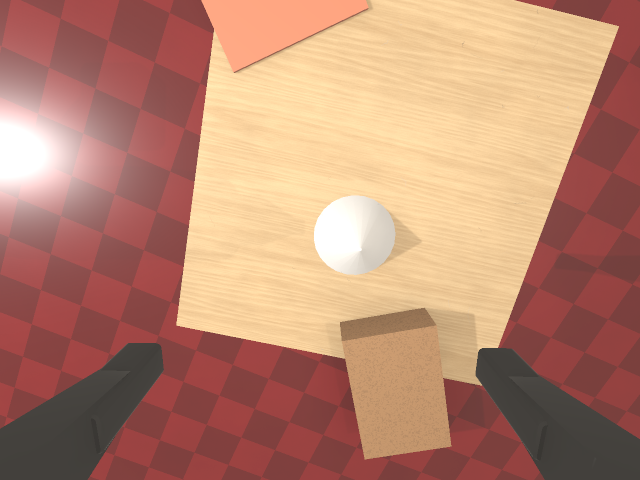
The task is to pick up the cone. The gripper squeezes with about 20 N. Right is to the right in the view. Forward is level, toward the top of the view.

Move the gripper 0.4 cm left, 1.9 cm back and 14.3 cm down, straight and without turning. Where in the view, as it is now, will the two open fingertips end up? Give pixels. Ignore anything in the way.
(253, 265) and (378, 267)

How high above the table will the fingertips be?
1.7 cm

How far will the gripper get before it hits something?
All the way

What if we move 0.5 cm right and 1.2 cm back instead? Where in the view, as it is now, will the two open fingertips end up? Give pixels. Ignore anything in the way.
(185, 395) and (489, 399)

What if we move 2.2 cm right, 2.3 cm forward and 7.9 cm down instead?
(275, 224) and (455, 226)

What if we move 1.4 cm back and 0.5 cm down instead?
(176, 389) and (463, 393)

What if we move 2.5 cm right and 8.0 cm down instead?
(282, 268) and (455, 270)

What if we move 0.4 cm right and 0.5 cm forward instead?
(175, 342) and (491, 346)

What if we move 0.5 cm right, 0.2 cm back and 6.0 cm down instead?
(233, 287) and (427, 290)
